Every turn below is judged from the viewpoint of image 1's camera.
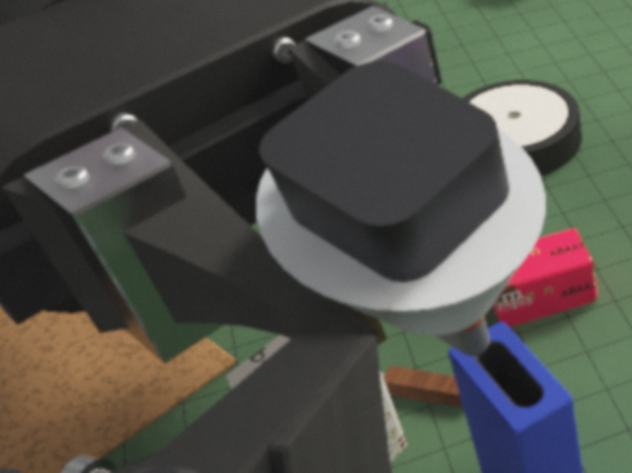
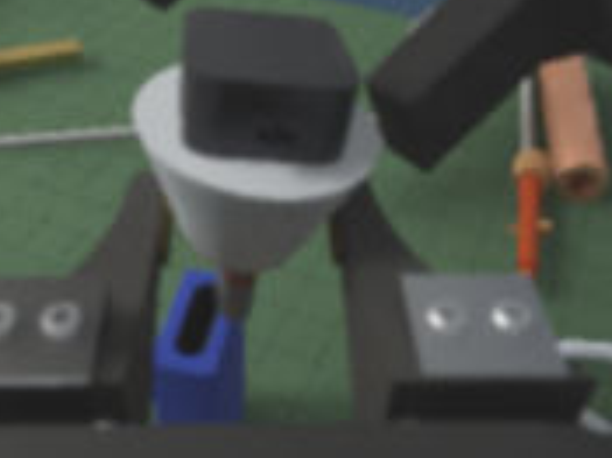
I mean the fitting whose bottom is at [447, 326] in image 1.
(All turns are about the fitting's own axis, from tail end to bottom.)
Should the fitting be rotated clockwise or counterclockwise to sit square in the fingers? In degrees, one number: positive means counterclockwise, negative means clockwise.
-4
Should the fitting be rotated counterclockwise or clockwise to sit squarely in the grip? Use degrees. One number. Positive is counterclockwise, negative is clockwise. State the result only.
-4
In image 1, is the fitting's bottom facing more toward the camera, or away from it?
Away
